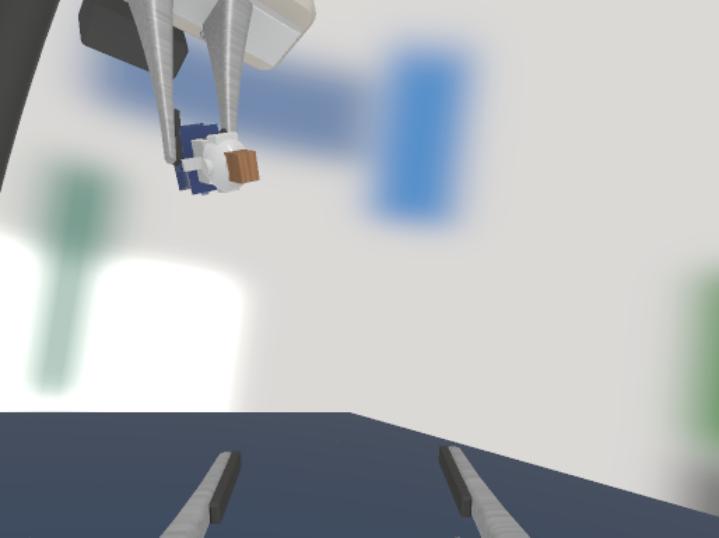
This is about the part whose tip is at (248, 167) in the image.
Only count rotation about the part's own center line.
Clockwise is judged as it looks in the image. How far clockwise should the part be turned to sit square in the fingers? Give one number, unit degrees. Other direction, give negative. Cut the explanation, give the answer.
27.0
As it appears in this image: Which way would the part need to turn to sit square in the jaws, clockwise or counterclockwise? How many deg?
clockwise, 27.0°
